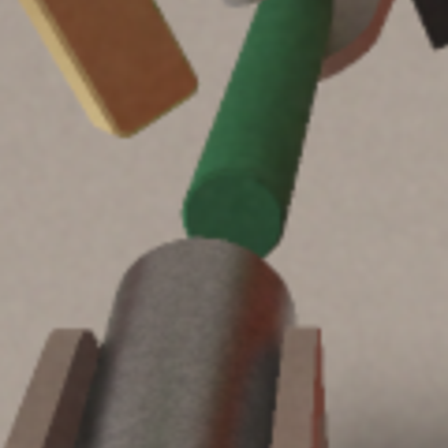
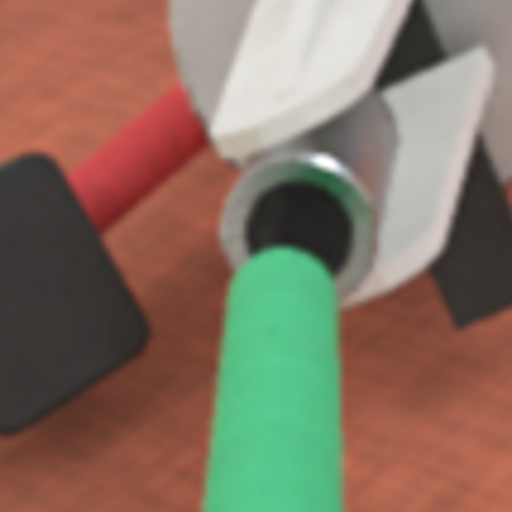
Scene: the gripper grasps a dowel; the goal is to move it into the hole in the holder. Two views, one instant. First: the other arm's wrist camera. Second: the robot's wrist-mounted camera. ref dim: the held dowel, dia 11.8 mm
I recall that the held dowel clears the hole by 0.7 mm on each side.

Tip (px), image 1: [233, 219]
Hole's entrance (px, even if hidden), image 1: [205, 316]
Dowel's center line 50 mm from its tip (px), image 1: [276, 75]
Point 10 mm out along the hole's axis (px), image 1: [213, 267]
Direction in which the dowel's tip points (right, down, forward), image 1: [-0.09, 0.54, -0.84]
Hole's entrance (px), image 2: [299, 235]
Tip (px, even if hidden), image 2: [282, 300]
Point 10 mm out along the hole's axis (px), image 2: [290, 261]
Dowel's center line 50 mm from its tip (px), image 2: [274, 483]
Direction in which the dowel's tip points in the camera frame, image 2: [-0.03, -0.50, 0.87]
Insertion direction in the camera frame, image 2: [0.06, -0.50, 0.86]
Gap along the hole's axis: 0.0195 m
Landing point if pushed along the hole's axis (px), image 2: [299, 247]
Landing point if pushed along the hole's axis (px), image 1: [217, 311]
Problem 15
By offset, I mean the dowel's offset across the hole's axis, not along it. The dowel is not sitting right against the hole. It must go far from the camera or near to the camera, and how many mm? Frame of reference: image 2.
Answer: Near to the camera, by 1.4 mm.
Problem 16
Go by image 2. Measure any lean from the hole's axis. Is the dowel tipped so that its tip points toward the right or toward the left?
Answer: Its tip points toward the left.
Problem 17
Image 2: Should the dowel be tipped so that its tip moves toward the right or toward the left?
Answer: Its tip should move toward the right.
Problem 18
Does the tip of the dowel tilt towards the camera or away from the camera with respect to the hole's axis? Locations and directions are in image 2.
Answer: Away
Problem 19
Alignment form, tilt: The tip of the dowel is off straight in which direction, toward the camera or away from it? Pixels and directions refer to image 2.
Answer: The tip is off straight by 2° away from the camera.
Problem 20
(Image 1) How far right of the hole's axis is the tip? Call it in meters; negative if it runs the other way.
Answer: 0.0012
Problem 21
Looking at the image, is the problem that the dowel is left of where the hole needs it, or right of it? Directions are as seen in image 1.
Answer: It's right of it.
